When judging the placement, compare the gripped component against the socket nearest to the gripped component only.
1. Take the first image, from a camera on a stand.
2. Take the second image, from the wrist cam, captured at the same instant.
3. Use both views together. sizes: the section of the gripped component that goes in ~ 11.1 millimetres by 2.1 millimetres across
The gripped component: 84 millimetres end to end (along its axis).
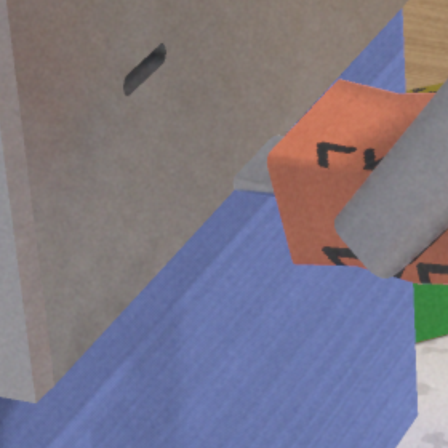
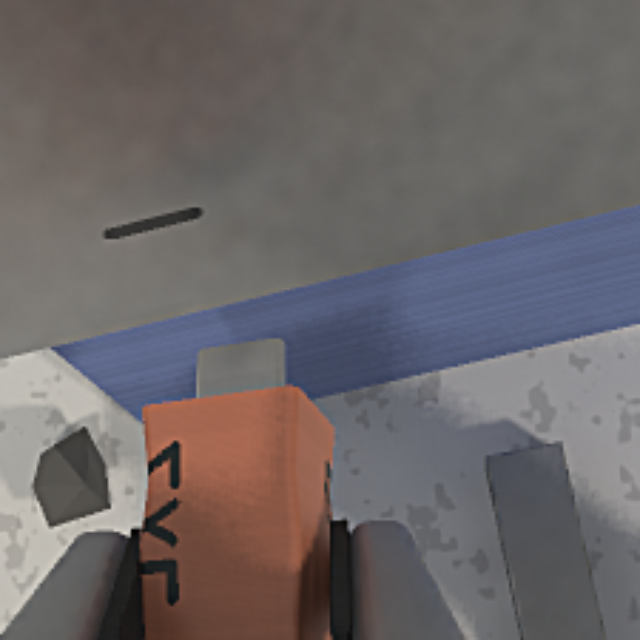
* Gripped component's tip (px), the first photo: (255, 162)
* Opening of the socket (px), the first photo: (145, 69)
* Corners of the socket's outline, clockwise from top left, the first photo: (122, 78), (164, 39), (166, 60), (124, 99)
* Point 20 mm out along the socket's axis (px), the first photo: (299, 89)
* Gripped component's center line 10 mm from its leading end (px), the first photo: (324, 172)
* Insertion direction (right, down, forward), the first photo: [-0.94, -0.15, 0.32]
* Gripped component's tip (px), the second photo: (240, 346)
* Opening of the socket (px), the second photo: (152, 223)
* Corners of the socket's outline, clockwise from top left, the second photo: (98, 231), (199, 205), (206, 216), (106, 241)
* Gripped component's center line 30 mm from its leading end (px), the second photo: (242, 598)
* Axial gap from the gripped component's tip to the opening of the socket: 1.12 cm
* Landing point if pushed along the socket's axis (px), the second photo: (224, 260)
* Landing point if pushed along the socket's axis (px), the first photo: (172, 151)
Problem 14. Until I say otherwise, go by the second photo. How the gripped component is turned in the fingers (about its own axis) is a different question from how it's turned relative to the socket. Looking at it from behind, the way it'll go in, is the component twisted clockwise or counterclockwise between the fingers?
counterclockwise
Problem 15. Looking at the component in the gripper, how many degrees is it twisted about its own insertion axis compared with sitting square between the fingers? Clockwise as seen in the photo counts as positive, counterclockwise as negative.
-14°
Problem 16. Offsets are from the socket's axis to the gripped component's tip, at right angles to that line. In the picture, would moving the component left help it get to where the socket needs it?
Yes
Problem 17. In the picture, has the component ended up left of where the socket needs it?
No
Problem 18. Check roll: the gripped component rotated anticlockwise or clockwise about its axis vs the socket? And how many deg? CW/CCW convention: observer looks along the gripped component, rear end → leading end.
Anticlockwise, 8°
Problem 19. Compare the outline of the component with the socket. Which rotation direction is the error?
Counterclockwise
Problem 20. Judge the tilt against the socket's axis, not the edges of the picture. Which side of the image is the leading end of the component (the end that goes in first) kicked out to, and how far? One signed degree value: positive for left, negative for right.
-10°
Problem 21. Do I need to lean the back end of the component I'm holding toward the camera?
No.
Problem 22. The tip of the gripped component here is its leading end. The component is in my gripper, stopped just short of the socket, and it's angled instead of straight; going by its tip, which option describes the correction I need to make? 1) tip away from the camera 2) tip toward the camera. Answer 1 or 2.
2
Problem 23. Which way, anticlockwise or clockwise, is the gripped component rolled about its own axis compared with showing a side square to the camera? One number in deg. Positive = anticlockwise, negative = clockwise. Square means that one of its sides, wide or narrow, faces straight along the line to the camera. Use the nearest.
+21
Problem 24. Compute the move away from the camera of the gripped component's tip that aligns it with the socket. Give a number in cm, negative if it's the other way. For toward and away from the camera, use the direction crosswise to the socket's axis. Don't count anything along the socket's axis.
-1.23
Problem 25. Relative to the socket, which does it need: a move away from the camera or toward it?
toward
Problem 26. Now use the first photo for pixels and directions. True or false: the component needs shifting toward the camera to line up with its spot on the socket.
True
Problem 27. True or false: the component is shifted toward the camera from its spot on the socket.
False
